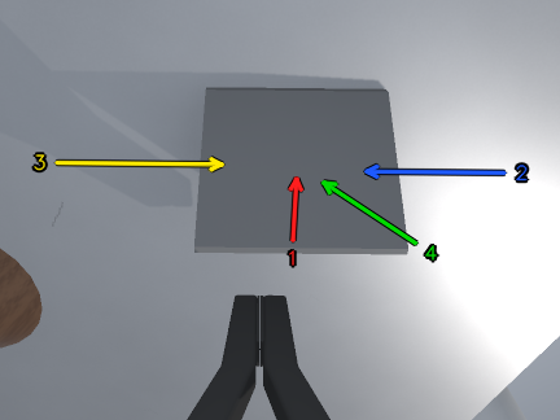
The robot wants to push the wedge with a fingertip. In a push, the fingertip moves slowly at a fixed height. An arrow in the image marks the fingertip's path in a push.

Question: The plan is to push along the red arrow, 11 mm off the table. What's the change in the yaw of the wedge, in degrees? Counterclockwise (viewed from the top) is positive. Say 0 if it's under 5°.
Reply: 0
